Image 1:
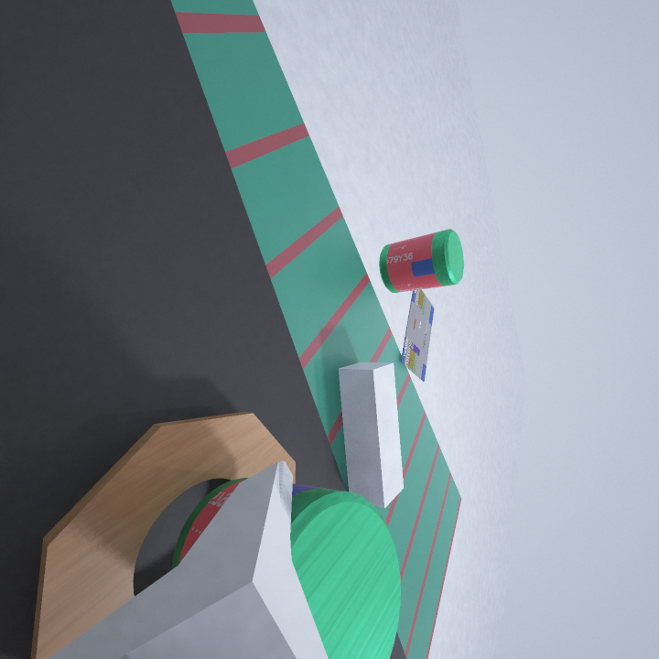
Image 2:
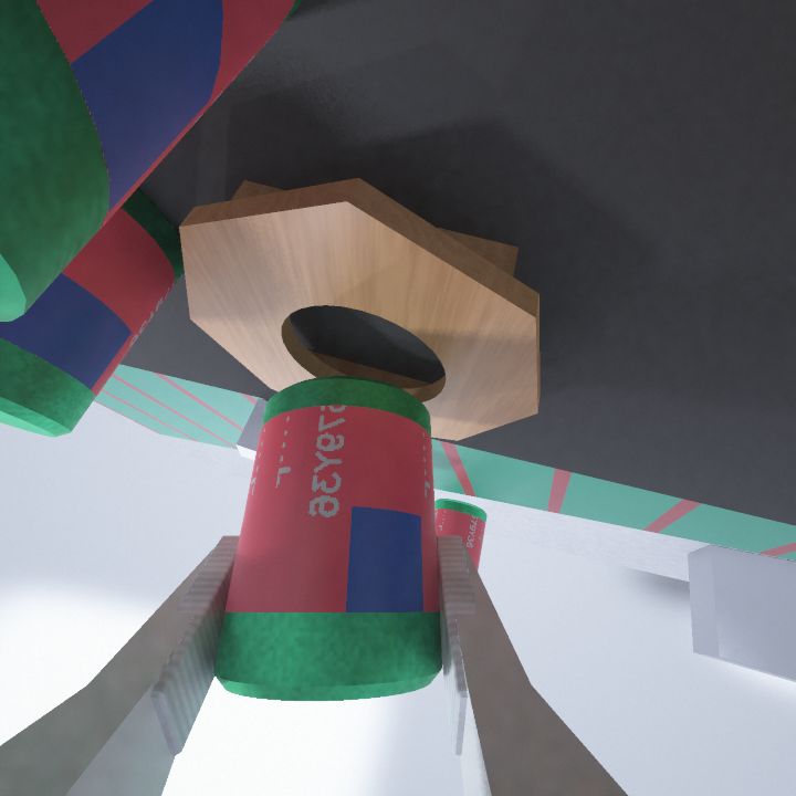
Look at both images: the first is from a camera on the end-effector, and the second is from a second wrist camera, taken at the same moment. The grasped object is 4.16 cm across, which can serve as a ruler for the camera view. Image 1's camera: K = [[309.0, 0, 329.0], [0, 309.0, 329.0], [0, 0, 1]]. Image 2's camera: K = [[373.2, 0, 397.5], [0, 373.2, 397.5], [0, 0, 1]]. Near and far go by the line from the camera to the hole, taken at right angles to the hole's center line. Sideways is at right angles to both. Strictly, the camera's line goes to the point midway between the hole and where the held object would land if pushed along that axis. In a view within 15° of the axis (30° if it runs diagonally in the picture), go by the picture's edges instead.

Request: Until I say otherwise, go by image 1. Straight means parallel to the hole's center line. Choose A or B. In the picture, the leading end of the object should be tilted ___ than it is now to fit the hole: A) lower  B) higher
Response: B

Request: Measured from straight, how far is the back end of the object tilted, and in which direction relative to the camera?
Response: 16°, toward the camera

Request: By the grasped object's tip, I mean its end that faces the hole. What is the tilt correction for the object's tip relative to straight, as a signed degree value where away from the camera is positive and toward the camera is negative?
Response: -16°

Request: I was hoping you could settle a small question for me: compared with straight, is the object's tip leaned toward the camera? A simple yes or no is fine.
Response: No

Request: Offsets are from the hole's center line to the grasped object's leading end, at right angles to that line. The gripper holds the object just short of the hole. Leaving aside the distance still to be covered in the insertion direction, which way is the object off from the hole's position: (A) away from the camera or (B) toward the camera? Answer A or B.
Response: A

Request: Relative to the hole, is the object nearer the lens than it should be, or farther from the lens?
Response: Farther

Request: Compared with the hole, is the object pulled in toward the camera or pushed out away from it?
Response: Pushed out

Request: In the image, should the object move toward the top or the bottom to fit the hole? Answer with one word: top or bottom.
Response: bottom
